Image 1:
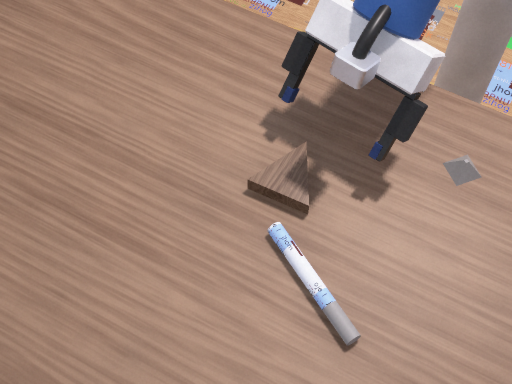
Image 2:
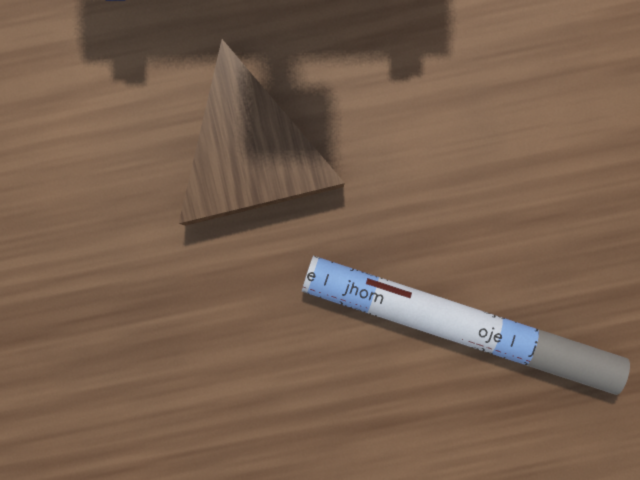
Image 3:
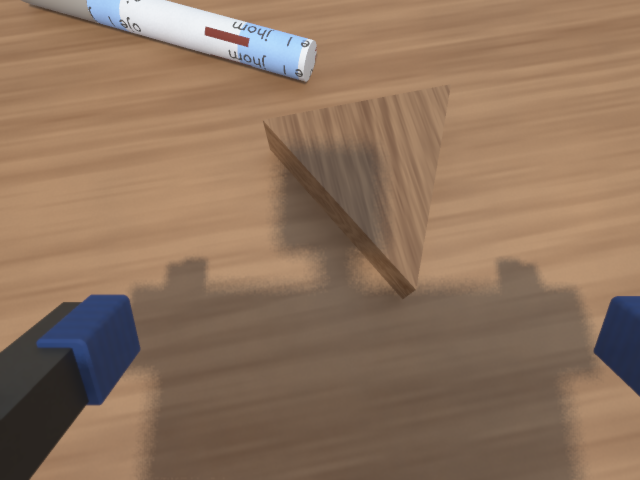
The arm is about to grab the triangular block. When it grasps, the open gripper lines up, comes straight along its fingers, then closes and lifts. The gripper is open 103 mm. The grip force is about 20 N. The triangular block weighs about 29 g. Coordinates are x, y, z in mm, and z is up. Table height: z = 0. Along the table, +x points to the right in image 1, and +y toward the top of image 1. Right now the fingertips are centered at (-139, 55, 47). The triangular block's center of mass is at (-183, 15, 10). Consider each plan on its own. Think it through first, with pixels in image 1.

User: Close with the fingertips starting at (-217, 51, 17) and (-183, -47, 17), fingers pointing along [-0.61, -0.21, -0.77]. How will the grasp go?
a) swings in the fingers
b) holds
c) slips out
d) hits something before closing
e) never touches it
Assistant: Open fingertips: (254, 148) and (288, 228)
Their height above the table: 17 mm
Way in: clear.
The fingers overlap it by 9 mm from their tips.
They meet a corner or a slope.
That's too steep for friction to hold.
Answer: c

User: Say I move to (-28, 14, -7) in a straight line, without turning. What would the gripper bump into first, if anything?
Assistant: Path of the gripper's tip: (329, 127) to (429, 188)
Height above the table: 47 mm to -7 mm
After 103 mm, a finger hits the table at (366, 146).
Answer: The table

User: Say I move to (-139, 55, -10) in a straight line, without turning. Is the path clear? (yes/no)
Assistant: Path of the gripper's tip: (329, 127) to (325, 157)
Height above the table: 47 mm to -10 mm
After 44 mm, a finger hits the table at (286, 122).
Answer: no
